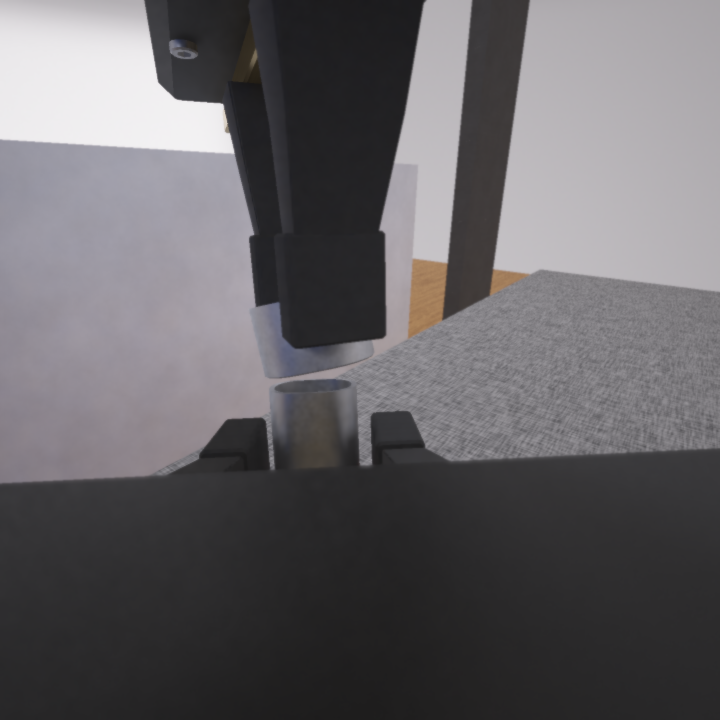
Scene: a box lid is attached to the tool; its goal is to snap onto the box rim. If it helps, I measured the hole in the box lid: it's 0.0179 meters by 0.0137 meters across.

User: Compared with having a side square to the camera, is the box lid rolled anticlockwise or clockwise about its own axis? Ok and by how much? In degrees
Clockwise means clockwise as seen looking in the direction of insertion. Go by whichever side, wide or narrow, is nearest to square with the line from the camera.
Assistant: Clockwise, 7°

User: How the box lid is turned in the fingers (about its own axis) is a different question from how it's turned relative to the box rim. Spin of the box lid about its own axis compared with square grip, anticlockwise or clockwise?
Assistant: Clockwise

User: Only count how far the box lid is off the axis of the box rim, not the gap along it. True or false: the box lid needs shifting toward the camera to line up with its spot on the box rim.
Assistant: True

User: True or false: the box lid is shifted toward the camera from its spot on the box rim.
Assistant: False

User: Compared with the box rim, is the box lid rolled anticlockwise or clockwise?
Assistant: Clockwise

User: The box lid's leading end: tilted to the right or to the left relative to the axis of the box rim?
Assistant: Right

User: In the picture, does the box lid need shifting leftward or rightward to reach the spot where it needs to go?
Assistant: It needs shifting leftward.
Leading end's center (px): (320, 364)
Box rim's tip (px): (313, 385)
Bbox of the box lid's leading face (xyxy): [265, 351, 374, 379]
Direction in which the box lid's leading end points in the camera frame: [0.20, 0.97, 0.16]
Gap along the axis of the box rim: 3.7 mm
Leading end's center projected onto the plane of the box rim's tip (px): (321, 382)
